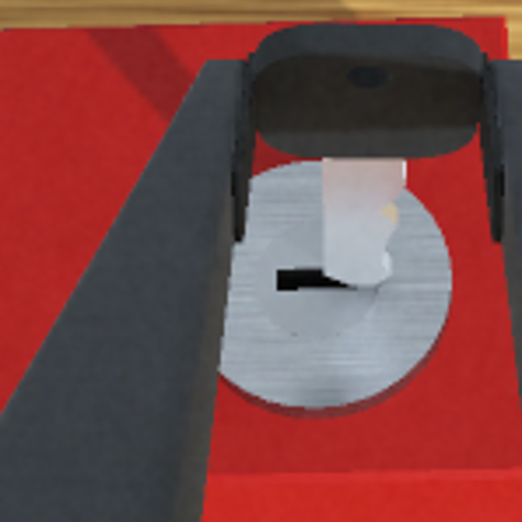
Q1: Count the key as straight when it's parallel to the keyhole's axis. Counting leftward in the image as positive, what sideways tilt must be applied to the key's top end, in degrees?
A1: 2°
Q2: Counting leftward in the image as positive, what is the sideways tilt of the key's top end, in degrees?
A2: -2°
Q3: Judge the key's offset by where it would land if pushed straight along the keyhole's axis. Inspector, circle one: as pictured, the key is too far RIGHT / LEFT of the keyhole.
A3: Right
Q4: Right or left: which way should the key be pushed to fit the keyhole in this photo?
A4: It should be pushed to the left.
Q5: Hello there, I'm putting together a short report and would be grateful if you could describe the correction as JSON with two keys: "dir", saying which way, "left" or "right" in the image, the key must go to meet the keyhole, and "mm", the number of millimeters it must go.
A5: {"dir": "left", "mm": 5.3}
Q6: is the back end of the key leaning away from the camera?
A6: no
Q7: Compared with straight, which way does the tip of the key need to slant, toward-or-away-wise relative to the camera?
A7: Toward the camera
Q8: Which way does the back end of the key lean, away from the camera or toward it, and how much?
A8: Toward the camera, 3 degrees.
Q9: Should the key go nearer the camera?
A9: No
